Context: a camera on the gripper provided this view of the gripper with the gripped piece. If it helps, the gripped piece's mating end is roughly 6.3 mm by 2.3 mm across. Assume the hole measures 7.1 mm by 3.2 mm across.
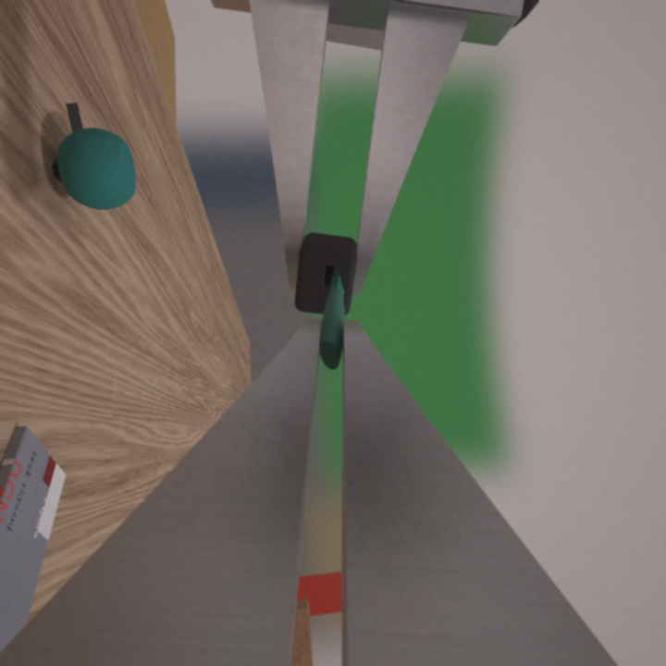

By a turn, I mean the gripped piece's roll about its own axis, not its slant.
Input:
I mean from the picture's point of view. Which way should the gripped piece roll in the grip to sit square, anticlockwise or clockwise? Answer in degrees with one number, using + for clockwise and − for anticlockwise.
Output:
20
